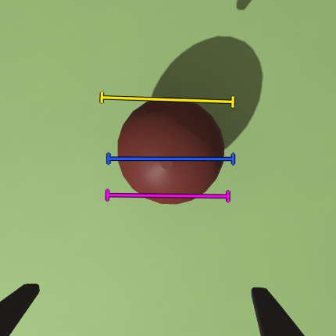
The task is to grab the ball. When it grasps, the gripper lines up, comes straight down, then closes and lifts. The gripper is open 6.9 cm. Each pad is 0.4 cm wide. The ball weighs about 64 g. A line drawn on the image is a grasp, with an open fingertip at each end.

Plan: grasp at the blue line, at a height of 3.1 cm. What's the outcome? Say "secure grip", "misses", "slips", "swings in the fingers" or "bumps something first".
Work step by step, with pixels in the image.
Open fingertips: (108, 158) and (233, 159)
Way in: clear.
The fingers overlap it by 2.7 cm from their tips.
Width at the pads: 5.8 cm
Once gripped, the pads press on it about 10° from head-on.
Weight: about 64 g
Center of mass: (171, 151), 0.4 cm horizontally from the middle of where it's gripped
The pads can hold that.
Answer: secure grip
